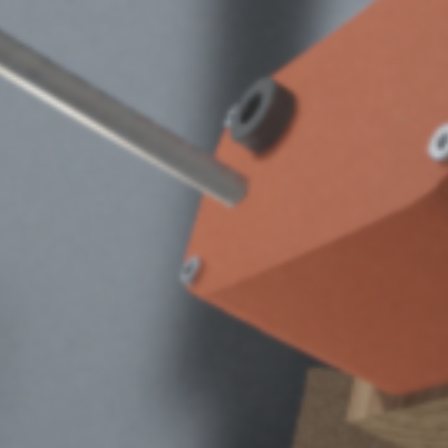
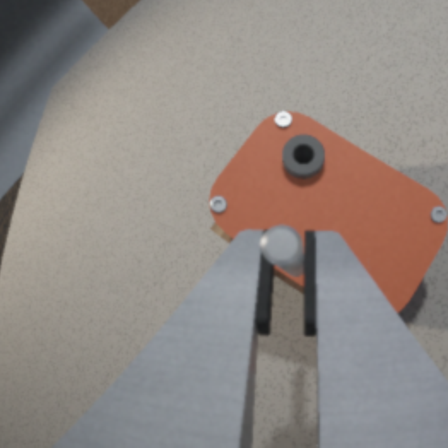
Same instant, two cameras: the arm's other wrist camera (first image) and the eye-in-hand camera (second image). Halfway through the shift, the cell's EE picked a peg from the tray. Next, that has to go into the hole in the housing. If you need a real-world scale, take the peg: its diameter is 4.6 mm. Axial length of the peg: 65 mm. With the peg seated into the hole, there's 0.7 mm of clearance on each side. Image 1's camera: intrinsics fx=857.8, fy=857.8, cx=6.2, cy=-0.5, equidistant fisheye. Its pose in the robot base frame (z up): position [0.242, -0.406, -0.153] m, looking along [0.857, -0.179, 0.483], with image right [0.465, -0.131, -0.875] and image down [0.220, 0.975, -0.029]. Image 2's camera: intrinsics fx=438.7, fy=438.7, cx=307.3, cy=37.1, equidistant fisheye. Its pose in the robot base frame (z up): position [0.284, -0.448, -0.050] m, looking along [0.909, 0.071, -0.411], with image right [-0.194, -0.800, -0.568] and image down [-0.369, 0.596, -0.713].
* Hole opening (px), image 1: (250, 108)
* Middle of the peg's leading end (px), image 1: (241, 193)
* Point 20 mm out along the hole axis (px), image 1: (153, 46)
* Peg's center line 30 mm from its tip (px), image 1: (46, 78)
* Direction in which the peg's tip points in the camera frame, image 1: [0.85, 0.52, 0.07]
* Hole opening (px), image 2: (303, 154)
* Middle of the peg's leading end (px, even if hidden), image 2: (296, 268)
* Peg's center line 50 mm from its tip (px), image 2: (287, 254)
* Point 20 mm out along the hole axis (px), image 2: (303, 130)
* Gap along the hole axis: 7.3 mm
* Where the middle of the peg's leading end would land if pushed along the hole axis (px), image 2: (296, 269)
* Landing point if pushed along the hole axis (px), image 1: (283, 218)

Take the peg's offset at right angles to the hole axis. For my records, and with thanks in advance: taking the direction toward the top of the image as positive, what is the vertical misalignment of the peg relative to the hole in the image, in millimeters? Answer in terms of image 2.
-32.6 mm
